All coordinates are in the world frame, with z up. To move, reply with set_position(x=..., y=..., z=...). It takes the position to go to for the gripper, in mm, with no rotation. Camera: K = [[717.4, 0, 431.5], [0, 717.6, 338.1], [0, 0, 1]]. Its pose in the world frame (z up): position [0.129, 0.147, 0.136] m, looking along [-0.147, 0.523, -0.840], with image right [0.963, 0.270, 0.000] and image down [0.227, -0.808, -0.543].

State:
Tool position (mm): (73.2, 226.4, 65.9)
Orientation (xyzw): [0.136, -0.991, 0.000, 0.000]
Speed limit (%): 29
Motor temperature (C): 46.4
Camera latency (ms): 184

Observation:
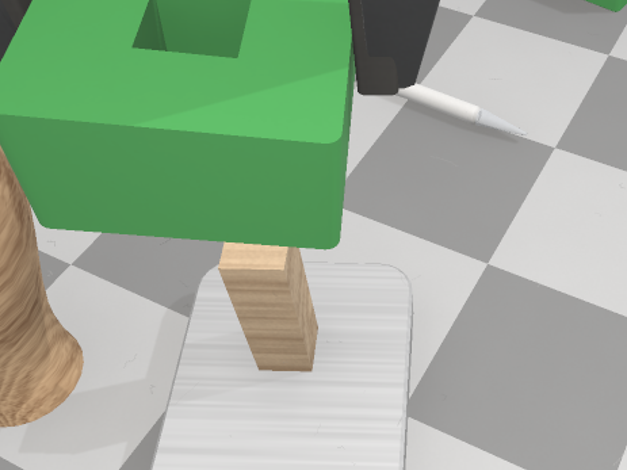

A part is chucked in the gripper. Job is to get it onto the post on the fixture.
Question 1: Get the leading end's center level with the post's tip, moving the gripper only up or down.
set_position(x=73.2, y=226.4, z=34.9)
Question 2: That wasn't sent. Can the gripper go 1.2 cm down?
set_position(x=73.2, y=226.4, z=53.9)
